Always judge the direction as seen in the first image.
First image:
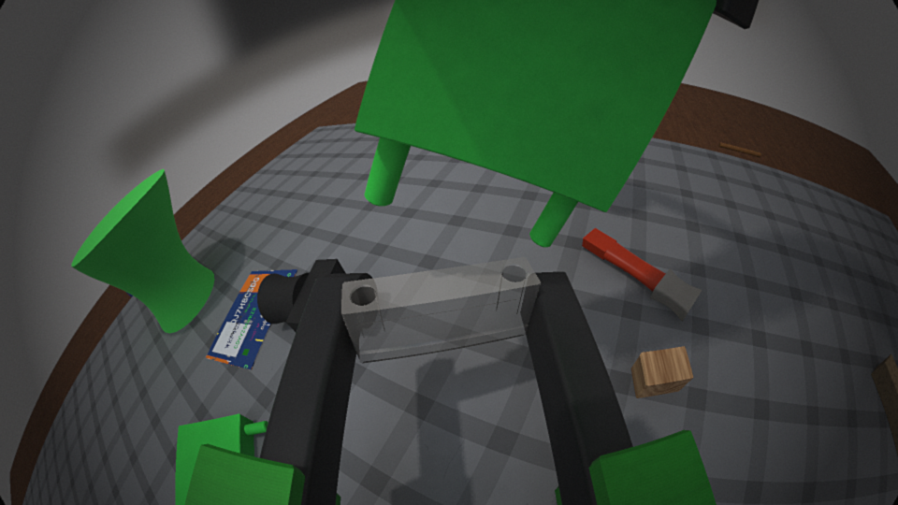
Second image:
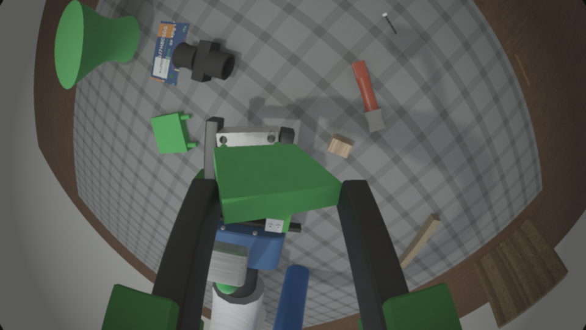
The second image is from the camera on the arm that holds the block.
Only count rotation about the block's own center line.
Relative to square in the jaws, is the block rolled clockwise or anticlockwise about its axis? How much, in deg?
Clockwise, 4°
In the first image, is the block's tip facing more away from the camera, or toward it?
Away
